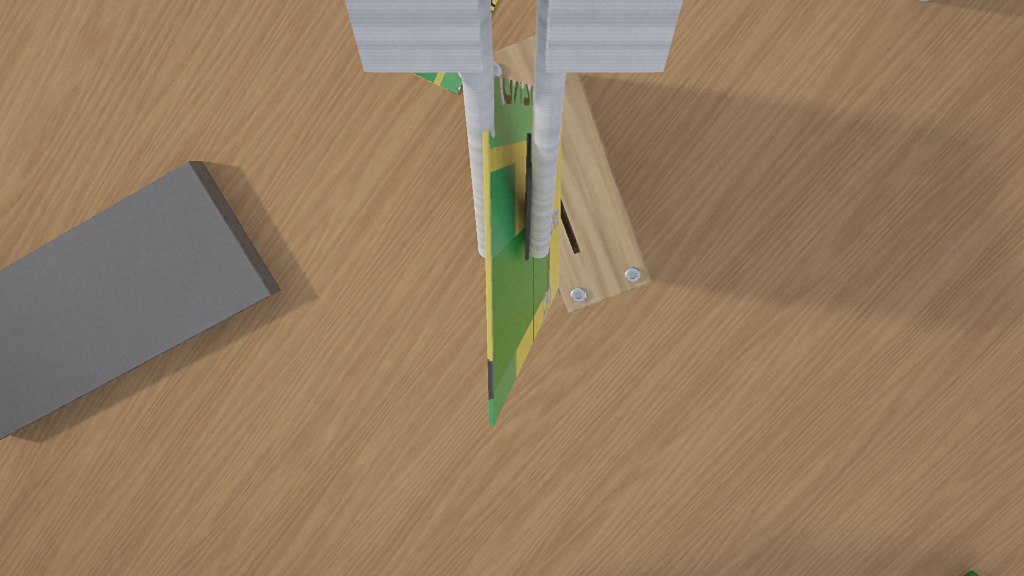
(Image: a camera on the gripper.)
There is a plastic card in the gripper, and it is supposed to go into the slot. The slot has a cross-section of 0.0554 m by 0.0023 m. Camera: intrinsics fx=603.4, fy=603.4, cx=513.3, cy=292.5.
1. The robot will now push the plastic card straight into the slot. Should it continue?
Not yet. Swing the plastic card's back end 10 degrees right and 4 degrees up in the image, pivoting on its tip. Twist it 21 degrees counterclockwise, as seen from its back end. Move the plastic card 2.1 mm left and 4.4 mm up in the image. Then guide it straight in.
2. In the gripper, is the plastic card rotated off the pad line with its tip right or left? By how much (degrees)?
11 degrees right
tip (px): [559, 193]
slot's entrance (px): [548, 175]
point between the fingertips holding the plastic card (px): [513, 239]
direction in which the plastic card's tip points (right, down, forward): [0.19, -0.28, 0.94]
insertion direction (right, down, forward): [0.02, -0.21, 0.98]
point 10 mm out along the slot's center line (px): [549, 176]
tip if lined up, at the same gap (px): [552, 178]
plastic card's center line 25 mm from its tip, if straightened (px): [564, 199]
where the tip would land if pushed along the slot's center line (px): [554, 189]
